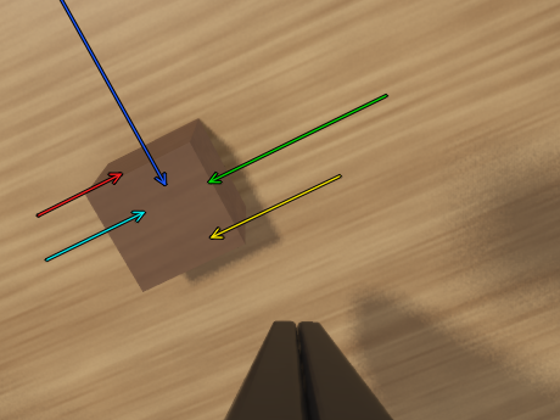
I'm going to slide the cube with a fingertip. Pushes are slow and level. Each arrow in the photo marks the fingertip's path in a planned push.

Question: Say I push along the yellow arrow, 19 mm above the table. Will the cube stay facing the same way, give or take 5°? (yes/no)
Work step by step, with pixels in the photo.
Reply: The push goes from (339, 176) to (211, 237).
In the photo, it goes mostly left.
The center of mass is at (172, 201). Projected to the push's height, it's at (169, 207).
The push's line passes below the center of mass.
Pushing left, below the center of mass, turns it clockwise.
Answer: no
